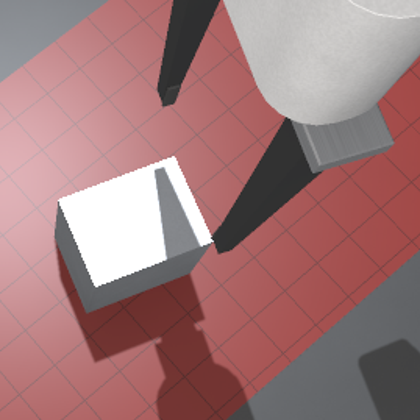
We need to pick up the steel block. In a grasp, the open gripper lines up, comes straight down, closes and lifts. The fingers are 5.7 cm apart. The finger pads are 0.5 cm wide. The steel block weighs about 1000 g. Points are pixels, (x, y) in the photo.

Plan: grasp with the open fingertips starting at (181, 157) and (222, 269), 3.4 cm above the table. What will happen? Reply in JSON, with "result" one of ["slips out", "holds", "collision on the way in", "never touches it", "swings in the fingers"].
{"result": "never touches it"}
